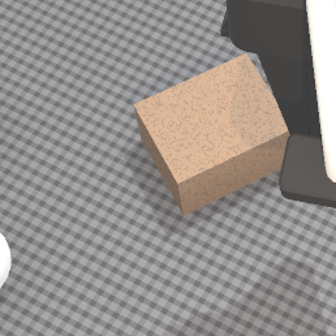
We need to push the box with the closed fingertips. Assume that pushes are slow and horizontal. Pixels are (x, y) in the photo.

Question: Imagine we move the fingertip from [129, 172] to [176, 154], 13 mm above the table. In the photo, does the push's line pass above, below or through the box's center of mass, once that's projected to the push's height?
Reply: Through it

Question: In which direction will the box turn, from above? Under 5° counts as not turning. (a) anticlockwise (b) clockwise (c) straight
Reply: c
